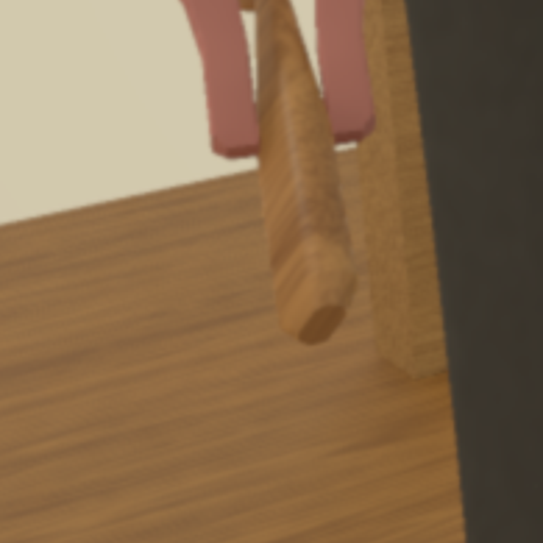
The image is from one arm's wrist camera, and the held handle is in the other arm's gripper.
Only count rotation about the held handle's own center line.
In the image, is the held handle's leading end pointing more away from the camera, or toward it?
toward
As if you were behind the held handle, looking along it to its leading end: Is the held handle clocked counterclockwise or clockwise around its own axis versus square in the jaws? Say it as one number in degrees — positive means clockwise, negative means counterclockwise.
-30
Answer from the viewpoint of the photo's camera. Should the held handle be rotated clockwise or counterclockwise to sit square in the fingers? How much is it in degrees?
counterclockwise, 30 degrees
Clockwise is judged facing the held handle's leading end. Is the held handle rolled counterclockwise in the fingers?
no
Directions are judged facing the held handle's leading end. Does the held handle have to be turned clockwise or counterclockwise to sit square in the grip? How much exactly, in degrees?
counterclockwise, 30 degrees
